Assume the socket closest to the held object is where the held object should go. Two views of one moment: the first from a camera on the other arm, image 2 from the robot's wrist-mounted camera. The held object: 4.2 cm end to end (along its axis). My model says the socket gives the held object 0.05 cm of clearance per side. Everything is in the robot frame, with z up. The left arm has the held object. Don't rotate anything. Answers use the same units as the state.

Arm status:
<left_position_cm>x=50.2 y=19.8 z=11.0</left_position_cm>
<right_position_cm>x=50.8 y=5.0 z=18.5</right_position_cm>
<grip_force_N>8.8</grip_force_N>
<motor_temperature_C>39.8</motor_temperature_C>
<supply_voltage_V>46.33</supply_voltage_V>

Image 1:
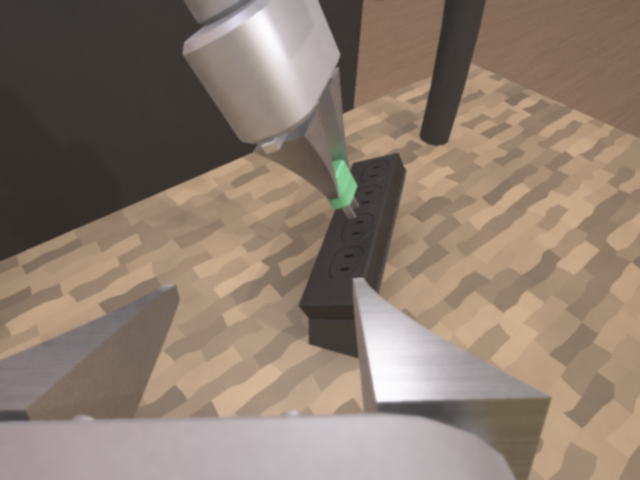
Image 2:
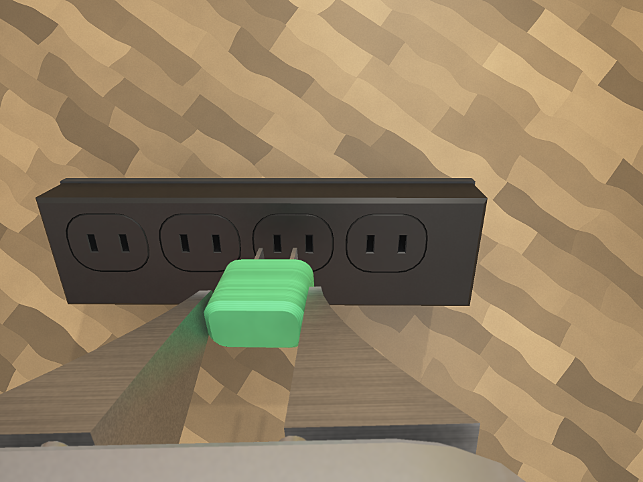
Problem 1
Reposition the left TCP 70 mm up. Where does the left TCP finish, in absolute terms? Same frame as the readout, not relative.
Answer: x=50.2 y=19.8 z=18.0
